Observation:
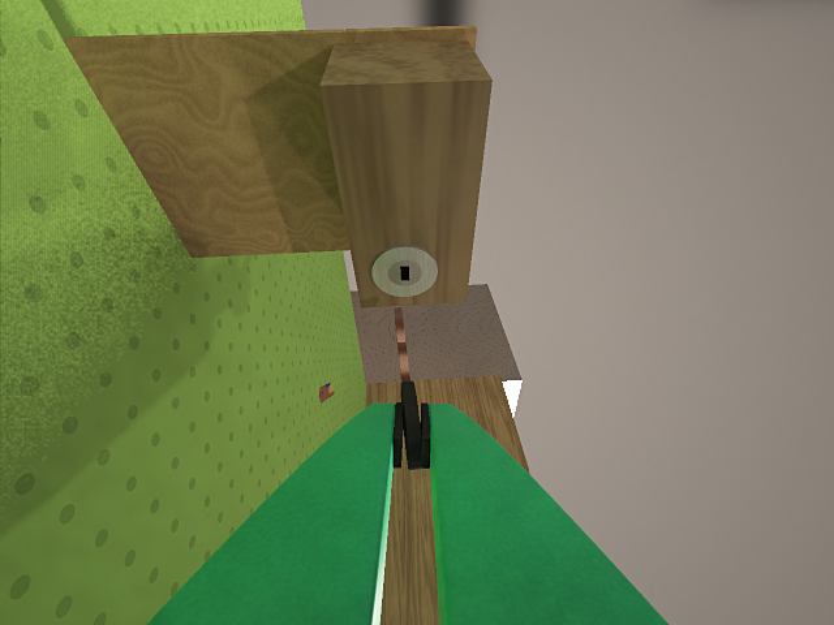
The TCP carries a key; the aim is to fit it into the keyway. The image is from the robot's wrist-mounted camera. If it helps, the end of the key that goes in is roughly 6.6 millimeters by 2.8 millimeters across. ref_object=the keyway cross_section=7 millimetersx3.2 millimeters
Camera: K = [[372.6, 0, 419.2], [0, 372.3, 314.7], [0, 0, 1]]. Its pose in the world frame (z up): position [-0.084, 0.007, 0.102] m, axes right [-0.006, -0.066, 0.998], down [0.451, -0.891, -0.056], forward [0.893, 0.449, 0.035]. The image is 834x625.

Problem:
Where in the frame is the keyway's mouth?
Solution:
x=404, y=273
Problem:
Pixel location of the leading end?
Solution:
x=397, y=309
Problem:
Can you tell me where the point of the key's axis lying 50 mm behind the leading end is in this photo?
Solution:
x=412, y=442
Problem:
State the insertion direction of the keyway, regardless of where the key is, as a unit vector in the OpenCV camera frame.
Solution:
[-0.07, -0.74, 0.67]
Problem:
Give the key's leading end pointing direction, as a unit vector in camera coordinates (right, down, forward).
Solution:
[-0.12, -0.79, 0.61]
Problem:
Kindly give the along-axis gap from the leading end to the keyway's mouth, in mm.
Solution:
9.4 mm
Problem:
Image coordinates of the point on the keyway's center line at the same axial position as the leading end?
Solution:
x=405, y=291
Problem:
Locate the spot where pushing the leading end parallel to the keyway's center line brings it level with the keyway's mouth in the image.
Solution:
x=397, y=291
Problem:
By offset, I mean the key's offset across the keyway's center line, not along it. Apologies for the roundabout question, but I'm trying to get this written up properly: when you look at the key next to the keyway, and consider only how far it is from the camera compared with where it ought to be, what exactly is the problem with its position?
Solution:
It's too far from the camera
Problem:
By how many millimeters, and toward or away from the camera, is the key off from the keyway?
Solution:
9.2 mm away from the camera.
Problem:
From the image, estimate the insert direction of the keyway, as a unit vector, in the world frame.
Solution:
[0.27, 0.96, 0.00]
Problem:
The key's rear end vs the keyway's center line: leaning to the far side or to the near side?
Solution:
far side
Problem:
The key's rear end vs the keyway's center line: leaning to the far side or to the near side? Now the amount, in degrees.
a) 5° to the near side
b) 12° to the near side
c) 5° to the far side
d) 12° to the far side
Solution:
c
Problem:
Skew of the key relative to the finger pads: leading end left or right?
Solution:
left
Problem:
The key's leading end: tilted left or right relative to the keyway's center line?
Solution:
left
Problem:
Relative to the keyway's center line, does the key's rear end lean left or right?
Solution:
right
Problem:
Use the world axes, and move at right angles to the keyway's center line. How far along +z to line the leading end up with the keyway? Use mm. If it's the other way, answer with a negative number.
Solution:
+3.5
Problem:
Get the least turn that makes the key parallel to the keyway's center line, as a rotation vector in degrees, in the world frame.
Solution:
[3, -1, -5]
